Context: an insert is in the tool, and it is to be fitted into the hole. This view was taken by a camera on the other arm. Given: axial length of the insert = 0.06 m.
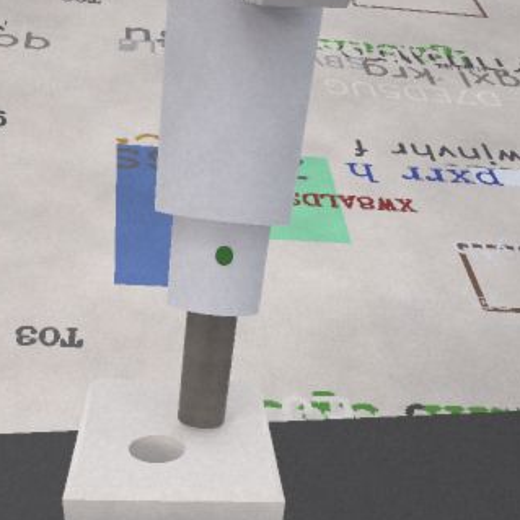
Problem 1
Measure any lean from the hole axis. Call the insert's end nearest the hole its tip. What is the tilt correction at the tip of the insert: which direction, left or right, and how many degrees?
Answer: Right, 4°
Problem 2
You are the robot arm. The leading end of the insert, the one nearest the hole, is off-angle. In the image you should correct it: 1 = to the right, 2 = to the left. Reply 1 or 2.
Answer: 1
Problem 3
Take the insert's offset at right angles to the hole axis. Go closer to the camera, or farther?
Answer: Closer.
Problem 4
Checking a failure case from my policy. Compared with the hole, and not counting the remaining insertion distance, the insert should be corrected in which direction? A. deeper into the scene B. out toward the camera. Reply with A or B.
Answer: B
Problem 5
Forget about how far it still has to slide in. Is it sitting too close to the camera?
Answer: No
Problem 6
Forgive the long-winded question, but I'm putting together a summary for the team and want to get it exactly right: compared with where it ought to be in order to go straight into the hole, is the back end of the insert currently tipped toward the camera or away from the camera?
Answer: Away
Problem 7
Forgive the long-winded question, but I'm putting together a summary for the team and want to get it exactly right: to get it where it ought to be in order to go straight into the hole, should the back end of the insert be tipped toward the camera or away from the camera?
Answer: Toward
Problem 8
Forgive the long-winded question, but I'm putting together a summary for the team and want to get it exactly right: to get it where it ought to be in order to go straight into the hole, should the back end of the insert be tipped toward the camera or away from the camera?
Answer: Toward
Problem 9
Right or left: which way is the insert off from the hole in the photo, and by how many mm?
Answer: Right, 5.7 mm
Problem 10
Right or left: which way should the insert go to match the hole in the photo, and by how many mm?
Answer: Left, 5.7 mm
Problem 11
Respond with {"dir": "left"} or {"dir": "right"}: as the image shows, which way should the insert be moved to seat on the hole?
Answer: {"dir": "left"}
